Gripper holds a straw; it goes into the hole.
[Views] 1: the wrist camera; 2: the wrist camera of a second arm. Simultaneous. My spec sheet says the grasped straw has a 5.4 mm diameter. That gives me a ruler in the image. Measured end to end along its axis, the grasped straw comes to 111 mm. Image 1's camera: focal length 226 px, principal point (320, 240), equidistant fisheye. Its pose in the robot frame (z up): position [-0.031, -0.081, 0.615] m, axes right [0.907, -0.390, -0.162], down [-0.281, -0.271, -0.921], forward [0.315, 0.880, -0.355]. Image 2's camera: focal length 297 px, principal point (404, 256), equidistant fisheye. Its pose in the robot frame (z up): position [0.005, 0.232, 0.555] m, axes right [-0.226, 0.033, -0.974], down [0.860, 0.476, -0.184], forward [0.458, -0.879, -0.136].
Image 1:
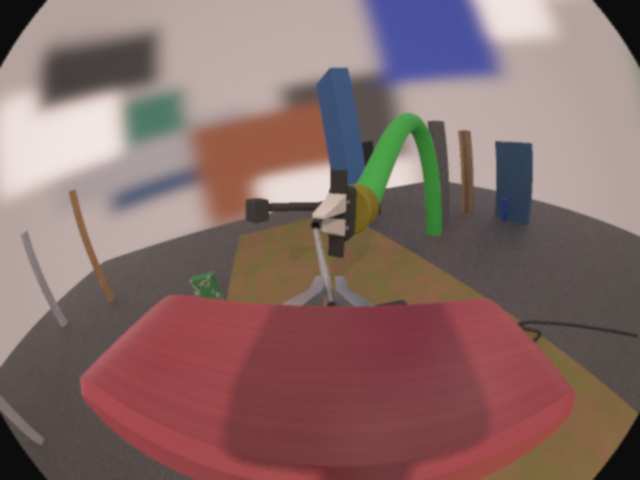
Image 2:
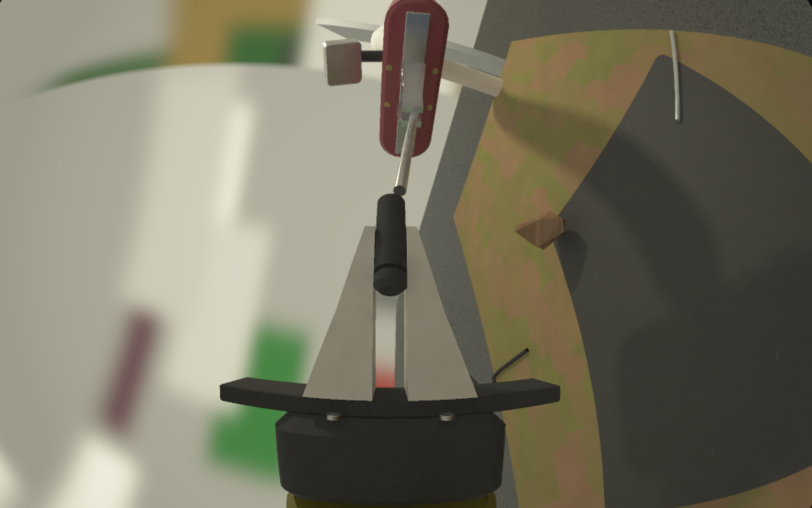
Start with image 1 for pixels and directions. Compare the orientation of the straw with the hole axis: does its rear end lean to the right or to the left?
right

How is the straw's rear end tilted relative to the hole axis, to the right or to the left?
right
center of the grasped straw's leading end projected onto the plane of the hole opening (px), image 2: (399, 205)
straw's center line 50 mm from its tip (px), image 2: (409, 141)
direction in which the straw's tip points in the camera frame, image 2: [-0.09, 0.71, -0.70]
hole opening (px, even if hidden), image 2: (391, 203)
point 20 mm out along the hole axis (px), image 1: (314, 230)
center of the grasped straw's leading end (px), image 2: (399, 190)
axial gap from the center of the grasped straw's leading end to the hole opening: 8.1 mm

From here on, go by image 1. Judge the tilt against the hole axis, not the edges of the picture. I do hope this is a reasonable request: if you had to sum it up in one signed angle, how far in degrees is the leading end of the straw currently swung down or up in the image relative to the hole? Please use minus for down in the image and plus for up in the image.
+7°
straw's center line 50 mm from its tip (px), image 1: (320, 253)
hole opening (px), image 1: (315, 225)
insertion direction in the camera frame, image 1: [0.06, -0.28, 0.96]
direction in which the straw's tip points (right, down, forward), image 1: [-0.09, -0.39, 0.92]
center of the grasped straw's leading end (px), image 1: (315, 230)
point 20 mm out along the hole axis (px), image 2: (391, 171)
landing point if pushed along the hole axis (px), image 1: (316, 228)

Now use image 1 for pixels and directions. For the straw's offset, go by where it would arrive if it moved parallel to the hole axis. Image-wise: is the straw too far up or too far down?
Too far down

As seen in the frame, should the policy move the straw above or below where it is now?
Above
